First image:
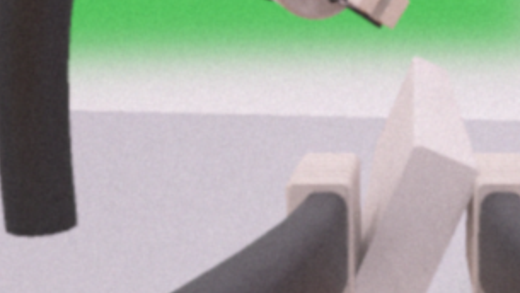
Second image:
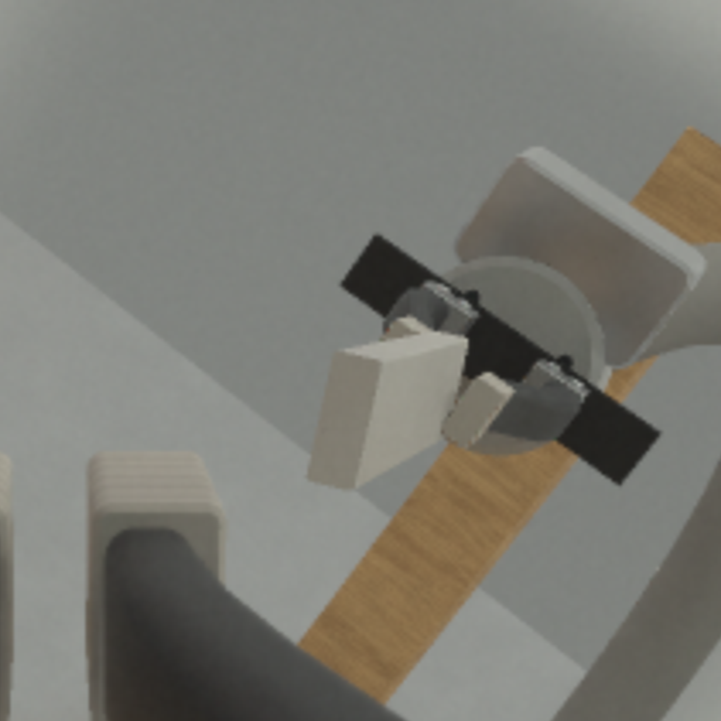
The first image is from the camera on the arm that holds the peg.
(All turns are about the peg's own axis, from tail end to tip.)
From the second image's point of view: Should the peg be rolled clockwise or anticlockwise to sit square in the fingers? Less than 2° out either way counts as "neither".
Clockwise
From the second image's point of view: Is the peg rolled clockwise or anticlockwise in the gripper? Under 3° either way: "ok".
Anticlockwise
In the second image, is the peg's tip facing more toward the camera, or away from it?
Toward
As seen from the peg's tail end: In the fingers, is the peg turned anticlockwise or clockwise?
Clockwise
